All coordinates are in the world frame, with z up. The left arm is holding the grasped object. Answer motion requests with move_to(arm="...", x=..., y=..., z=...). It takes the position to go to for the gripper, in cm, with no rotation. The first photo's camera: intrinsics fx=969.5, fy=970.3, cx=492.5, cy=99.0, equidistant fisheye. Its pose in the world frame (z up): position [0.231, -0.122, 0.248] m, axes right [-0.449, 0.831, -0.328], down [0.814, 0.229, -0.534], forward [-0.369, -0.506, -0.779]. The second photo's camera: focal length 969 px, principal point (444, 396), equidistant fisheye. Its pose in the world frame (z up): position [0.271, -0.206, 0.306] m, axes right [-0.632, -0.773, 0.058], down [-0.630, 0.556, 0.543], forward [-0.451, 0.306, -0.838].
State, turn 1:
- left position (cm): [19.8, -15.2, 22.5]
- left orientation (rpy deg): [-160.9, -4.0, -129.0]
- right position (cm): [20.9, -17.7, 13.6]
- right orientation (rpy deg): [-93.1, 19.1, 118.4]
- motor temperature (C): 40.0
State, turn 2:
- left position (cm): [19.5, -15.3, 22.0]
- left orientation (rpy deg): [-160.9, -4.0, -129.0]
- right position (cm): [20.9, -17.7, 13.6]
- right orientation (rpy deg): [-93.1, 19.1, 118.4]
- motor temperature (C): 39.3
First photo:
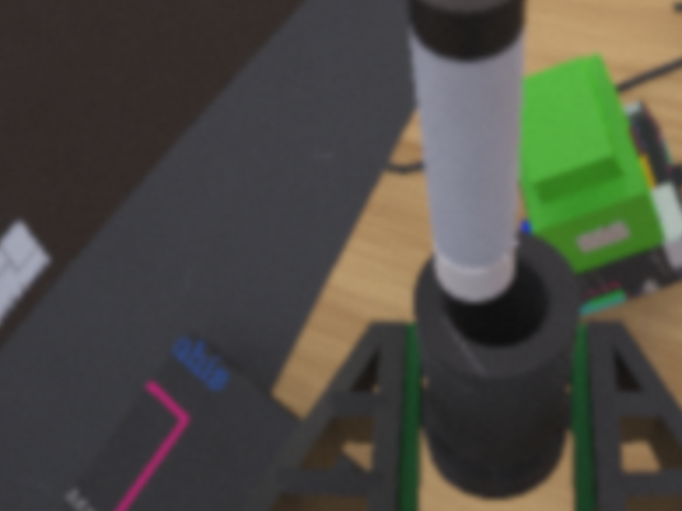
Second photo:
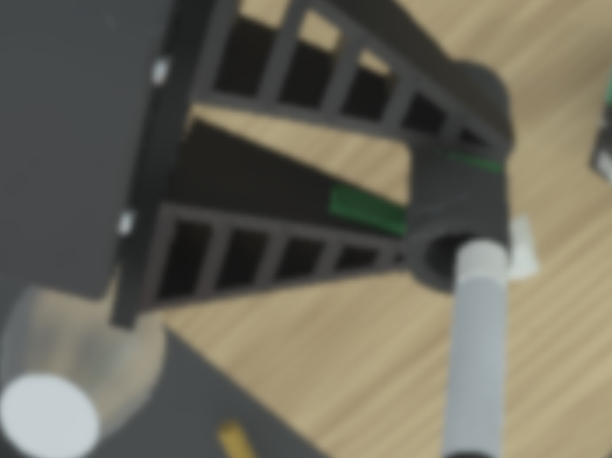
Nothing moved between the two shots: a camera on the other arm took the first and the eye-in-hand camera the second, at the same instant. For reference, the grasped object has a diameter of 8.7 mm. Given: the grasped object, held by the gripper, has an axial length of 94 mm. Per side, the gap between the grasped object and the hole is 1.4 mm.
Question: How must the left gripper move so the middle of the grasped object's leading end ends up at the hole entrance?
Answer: move_to(arm="left", x=19.7, y=-14.9, z=21.9)

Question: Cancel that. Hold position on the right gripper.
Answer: move_to(arm="right", x=20.9, y=-17.7, z=13.6)

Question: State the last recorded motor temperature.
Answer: 39.3 C
